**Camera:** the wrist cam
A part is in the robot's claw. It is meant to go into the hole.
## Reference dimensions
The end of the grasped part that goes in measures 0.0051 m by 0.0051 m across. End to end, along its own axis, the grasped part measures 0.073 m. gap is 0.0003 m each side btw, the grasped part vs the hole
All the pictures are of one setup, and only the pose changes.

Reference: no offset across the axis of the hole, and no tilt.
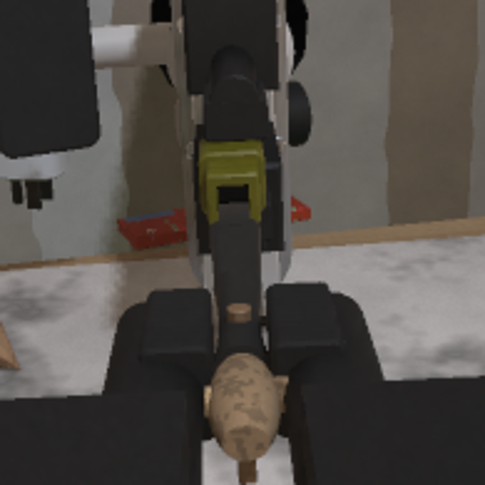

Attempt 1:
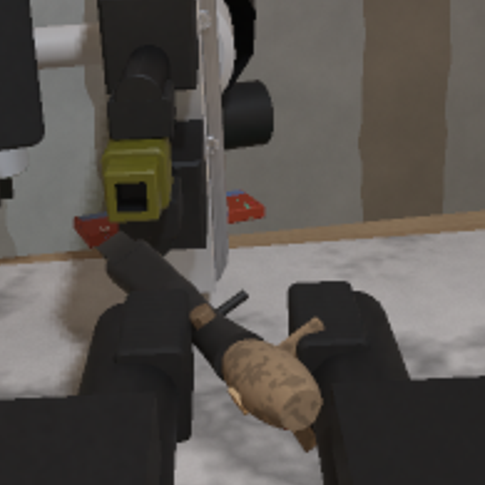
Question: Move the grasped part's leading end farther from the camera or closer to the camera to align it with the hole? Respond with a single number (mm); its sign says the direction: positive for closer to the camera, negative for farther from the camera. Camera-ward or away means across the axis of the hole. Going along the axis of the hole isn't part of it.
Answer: 4.8

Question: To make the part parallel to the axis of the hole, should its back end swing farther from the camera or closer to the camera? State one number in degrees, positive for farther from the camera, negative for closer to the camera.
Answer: 12

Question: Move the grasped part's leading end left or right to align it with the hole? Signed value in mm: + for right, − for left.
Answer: 0.4

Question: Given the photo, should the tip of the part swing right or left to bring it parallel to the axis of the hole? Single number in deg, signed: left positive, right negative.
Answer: -18

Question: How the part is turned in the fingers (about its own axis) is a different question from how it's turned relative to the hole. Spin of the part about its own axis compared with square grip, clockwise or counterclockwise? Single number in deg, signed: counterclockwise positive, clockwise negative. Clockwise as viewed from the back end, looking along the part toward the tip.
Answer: 28

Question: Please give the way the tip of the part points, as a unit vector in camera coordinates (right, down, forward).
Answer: [-0.35, -0.26, 0.90]

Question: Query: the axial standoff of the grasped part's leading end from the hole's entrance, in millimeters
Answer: 15.0

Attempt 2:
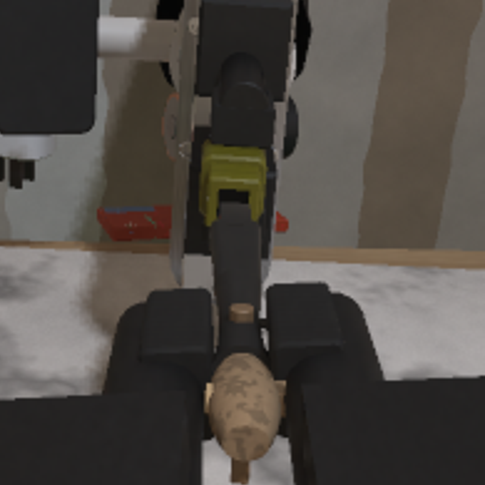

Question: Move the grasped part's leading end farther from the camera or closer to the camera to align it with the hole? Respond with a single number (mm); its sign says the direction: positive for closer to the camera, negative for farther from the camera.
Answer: -1.5

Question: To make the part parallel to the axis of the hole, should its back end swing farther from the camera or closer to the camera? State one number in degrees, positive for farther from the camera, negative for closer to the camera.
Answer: 0

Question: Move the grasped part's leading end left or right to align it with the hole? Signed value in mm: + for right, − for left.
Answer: -0.2

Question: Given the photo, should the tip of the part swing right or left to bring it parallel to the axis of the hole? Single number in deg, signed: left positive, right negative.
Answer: 0

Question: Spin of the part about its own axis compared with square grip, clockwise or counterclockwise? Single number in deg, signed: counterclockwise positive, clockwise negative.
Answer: -6

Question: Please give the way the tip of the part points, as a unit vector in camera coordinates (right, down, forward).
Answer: [0.01, -0.39, 0.92]

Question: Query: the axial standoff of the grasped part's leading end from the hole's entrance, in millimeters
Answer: 11.5

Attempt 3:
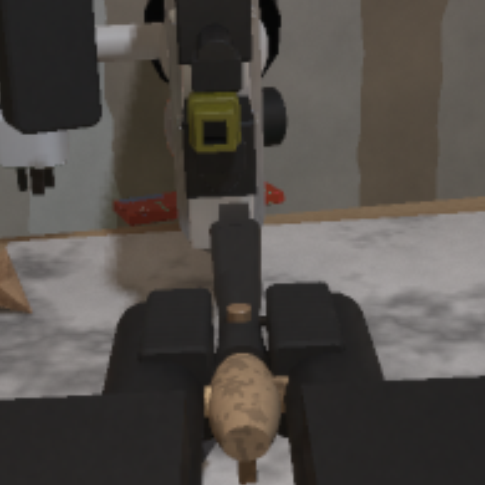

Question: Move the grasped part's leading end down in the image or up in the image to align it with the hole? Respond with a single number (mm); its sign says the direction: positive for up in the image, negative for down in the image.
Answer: 0.6

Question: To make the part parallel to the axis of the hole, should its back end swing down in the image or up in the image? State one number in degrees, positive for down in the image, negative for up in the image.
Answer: -2

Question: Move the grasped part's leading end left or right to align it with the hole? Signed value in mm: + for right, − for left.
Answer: -2.5

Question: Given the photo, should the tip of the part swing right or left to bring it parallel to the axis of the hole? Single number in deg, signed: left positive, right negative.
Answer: 1

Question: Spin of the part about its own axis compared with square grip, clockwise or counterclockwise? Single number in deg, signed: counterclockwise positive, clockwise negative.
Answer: 0

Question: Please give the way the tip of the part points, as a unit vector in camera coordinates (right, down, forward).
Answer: [0.01, -0.39, 0.92]

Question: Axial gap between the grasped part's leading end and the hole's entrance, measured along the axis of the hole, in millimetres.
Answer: Can't tell exactly when looking along the axis: roughly 57 to 81 mm. A look from the side would settle it.

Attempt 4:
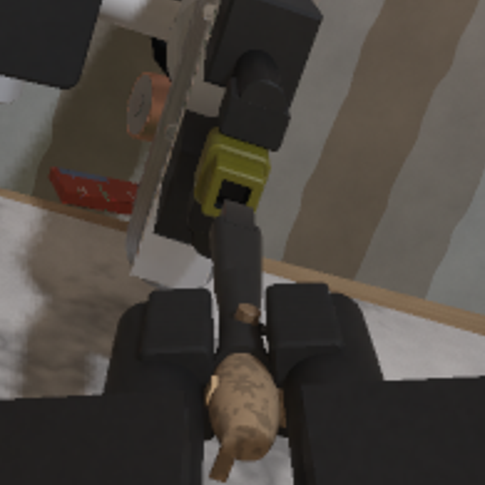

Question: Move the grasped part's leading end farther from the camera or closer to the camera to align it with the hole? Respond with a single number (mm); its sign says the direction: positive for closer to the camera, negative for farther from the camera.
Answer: -0.2

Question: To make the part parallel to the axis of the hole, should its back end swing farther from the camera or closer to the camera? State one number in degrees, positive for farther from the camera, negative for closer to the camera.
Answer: 0

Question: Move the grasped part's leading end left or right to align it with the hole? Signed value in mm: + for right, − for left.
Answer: -0.1

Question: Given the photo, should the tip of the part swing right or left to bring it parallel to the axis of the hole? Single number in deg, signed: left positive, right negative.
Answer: 0

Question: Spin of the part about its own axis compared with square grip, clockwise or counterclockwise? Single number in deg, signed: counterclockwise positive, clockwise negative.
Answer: -22

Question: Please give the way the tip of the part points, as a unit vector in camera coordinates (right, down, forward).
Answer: [0.01, -0.39, 0.92]

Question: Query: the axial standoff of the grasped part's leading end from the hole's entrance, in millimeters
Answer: 11.2
